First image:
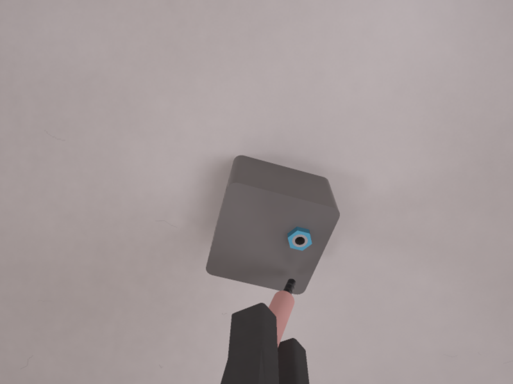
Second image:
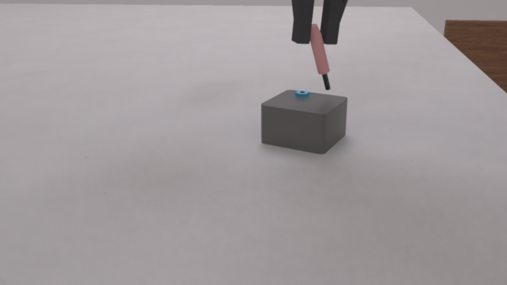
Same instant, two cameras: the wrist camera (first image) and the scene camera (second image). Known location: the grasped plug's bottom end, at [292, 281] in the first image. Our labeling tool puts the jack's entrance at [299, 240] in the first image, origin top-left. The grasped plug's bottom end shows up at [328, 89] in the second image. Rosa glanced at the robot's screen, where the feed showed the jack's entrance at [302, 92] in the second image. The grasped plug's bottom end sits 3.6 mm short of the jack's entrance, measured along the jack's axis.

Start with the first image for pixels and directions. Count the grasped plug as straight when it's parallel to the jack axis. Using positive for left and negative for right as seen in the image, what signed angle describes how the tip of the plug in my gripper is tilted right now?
-14°
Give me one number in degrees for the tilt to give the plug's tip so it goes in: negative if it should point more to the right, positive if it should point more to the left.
+14°
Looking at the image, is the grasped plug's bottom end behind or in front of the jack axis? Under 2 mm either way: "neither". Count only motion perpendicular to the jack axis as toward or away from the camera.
behind
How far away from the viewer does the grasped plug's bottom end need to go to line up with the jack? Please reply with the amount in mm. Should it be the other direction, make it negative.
-17.5
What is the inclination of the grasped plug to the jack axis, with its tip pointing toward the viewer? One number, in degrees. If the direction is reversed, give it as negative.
-15
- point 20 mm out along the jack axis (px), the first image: [304, 275]
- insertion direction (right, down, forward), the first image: [0.03, -0.47, 0.88]
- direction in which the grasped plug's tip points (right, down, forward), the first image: [0.31, -0.25, 0.92]
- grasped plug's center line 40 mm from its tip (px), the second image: [315, 36]
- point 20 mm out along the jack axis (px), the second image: [303, 63]
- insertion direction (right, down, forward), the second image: [0.01, 0.94, 0.35]
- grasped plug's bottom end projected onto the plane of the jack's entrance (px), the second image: [327, 94]
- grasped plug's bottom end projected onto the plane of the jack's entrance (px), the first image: [291, 275]
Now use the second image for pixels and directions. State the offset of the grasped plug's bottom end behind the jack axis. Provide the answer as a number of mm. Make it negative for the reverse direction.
-4.5
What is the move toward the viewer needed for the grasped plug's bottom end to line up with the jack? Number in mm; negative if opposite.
-4.5
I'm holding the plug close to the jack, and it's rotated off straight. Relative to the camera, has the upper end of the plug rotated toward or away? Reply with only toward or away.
toward
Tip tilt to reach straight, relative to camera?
15° toward the camera.
